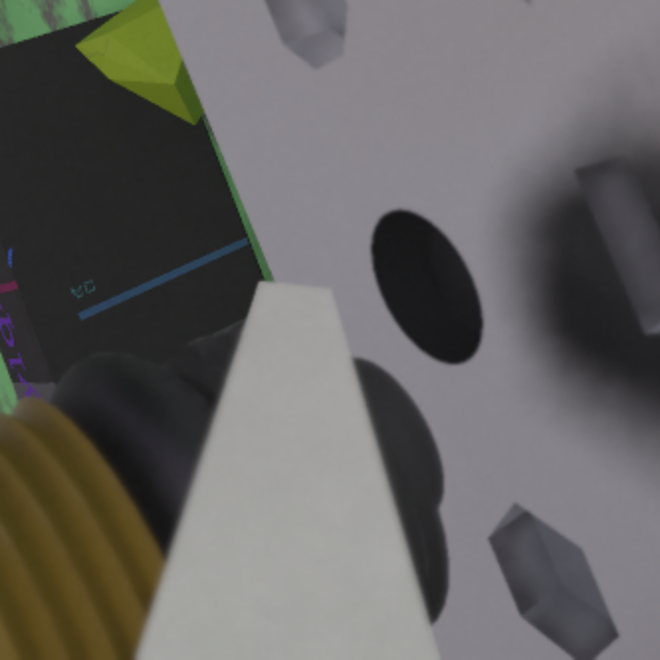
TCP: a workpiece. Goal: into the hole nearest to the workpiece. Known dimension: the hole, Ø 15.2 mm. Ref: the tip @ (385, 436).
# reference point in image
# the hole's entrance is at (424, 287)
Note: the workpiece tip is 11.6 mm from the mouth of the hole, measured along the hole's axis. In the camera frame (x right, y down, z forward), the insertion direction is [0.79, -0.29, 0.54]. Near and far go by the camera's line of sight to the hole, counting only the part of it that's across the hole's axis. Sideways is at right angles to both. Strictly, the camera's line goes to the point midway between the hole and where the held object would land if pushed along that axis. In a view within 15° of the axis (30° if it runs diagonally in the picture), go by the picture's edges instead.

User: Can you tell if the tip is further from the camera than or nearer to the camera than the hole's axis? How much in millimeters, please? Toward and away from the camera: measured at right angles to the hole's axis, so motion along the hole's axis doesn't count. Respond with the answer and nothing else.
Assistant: 1.6 mm nearer

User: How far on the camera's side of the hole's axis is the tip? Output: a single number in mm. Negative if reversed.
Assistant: 1.6

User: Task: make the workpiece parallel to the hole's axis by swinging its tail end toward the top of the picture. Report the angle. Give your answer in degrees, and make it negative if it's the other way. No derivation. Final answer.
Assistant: 0

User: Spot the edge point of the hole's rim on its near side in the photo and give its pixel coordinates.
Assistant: (464, 260)

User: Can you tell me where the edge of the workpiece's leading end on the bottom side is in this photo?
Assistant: (428, 515)

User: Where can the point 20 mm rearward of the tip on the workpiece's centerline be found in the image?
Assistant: (181, 561)

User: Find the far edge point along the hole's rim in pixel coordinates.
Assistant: (388, 310)

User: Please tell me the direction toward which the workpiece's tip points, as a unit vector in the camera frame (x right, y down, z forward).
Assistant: [0.79, -0.29, 0.55]

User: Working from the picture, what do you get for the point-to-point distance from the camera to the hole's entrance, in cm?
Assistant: 11.2 cm

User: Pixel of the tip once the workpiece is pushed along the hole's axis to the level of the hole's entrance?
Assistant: (485, 376)

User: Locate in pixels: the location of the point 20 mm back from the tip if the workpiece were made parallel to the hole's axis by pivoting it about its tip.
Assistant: (181, 561)

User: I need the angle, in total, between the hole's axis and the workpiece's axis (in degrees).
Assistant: 0
